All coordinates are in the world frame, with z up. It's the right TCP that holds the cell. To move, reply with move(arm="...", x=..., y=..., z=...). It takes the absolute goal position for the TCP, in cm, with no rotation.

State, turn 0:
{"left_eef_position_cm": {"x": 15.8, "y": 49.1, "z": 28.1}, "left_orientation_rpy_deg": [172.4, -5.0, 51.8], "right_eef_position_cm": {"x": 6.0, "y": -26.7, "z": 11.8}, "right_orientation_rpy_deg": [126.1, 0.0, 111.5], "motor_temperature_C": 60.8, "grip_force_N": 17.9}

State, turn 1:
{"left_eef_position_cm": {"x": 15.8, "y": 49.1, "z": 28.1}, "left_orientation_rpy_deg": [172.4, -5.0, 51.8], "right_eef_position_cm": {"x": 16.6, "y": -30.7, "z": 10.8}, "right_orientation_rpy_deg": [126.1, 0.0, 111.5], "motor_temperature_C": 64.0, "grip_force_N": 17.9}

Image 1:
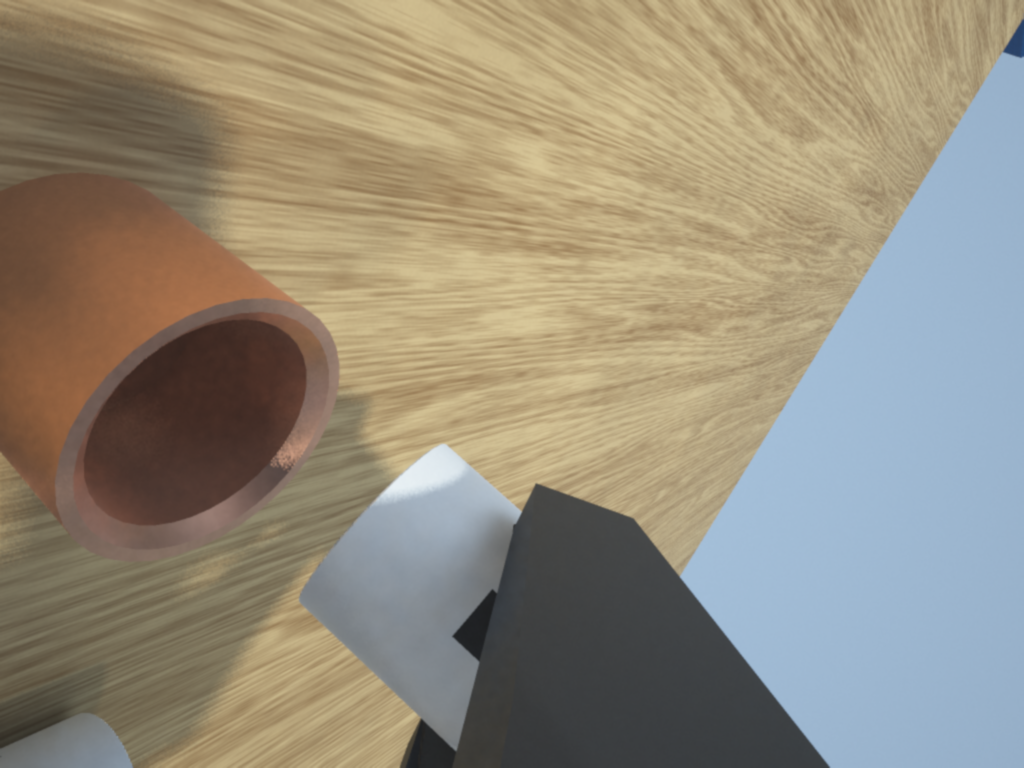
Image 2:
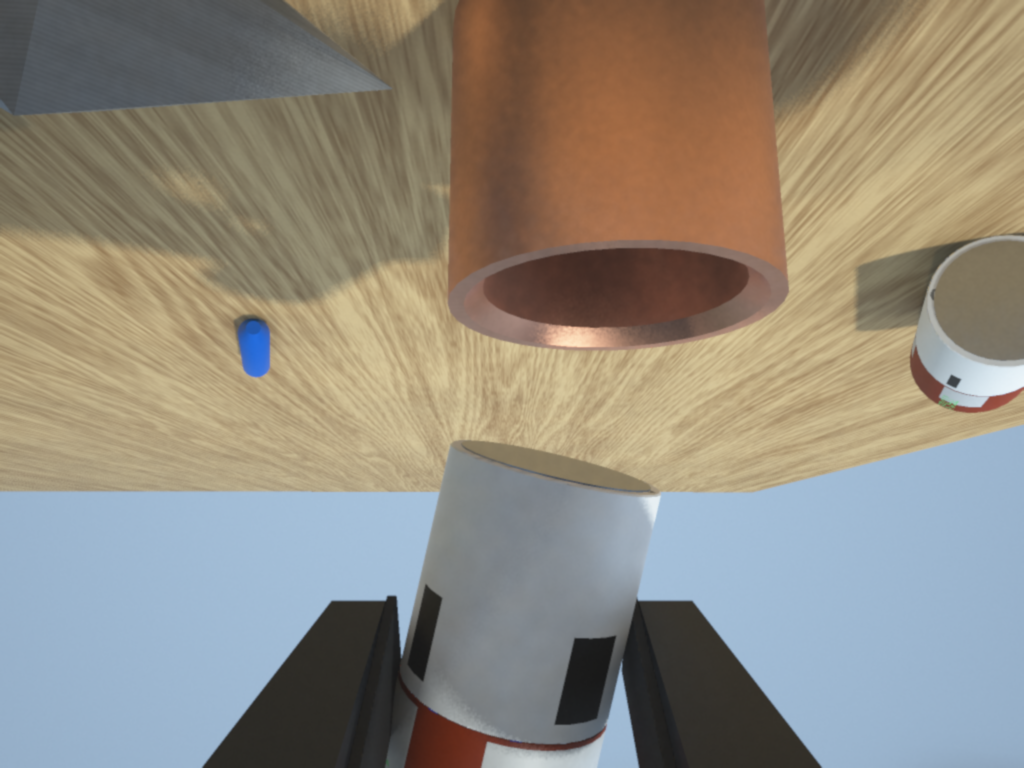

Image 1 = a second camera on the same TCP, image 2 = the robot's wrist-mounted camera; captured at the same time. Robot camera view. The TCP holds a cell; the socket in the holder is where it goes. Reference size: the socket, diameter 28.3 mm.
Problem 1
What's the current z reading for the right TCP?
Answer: 10.8 cm

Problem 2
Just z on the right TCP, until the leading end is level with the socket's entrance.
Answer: move(arm="right", x=16.6, y=-30.7, z=9.3)

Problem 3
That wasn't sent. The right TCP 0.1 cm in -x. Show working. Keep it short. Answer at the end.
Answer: Now at {"x": 16.6, "y": -30.7, "z": 10.8}
Move by {"x": -0.1, "y": 0.0, "z": 0.0}
x: 16.6 - 0.1 = 16.5
y: -30.7 + 0.0 = -30.7
z: 10.8 + 0.0 = 10.8
Answer: move(arm="right", x=16.5, y=-30.7, z=10.8)
